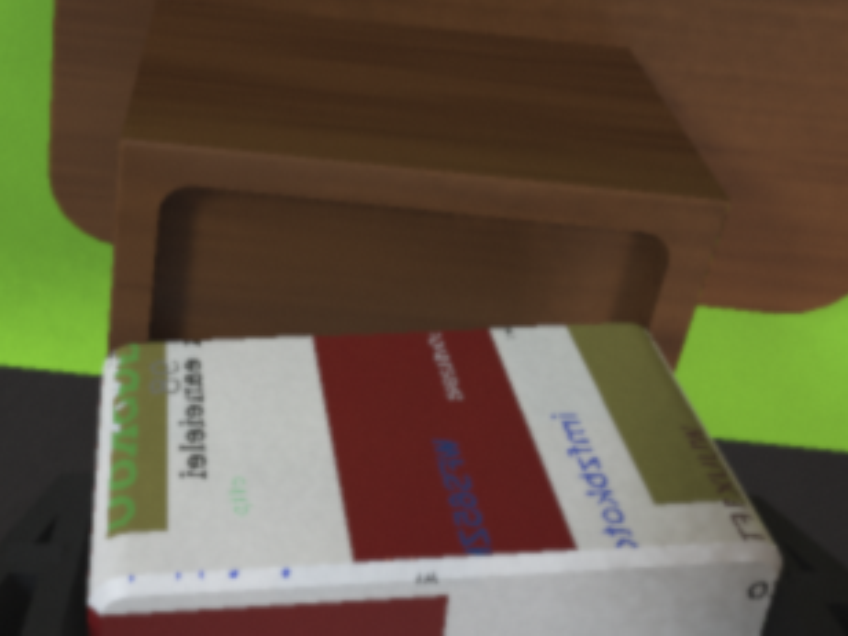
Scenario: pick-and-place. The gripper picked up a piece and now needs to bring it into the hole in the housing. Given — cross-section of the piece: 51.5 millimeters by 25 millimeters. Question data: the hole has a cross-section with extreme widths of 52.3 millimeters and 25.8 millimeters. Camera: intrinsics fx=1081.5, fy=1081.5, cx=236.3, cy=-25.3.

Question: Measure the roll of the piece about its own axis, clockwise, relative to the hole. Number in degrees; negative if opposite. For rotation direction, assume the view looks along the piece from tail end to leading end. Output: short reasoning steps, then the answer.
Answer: Across its leading end, its midline runs from [117, 440] to [624, 415]
Matched to the hole, that would run from [117, 422] to [620, 433]
So it's rolled about 5° anticlockwise
So: -5
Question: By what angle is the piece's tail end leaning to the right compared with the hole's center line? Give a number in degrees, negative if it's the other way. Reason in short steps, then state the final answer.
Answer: Leading end at [374, 427]
20 mm back along its center line: [420, 622]
If it were straight, that would be at [394, 620]
The difference has a component of 24.8 px to the right
At about 12.55 px/mm, that's 24.8 / 12.55 = 2.0 mm
Its tail end leans asin(2.0 / 20) = 6° that way, so its leading end points to the left
So: 6
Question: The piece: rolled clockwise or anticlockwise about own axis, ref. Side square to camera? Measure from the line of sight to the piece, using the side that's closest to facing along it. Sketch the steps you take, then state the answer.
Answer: Across its leading end, its midline runs from [117, 440] to [624, 415]
Square to the camera, that would run from [126, 482] to [626, 372]
So it's rolled about 13° clockwise
So: clockwise
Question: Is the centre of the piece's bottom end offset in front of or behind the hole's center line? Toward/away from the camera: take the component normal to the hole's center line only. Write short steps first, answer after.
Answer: Leading end at [374, 427], hole at [399, 311]
Gap along the axis ≈ 11.6 mm
Pushed straight in, it lands at [365, 344]
Its miss has a component of 29.9 px away from the viewer
Scale that way ≈ 7.53 px/mm
Offset = 29.9 / 7.53 = 4.0 mm
So: behind
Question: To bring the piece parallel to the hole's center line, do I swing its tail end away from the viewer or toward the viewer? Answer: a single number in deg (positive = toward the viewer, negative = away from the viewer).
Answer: 2
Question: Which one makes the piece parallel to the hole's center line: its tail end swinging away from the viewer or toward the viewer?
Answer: toward
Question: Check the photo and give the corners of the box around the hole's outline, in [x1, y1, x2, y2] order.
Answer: [144, 182, 677, 429]
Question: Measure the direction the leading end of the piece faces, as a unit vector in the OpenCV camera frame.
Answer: [-0.07, -0.40, 0.91]
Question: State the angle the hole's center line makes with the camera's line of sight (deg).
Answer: 40
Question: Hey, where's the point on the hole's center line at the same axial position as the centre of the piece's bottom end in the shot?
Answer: [411, 392]
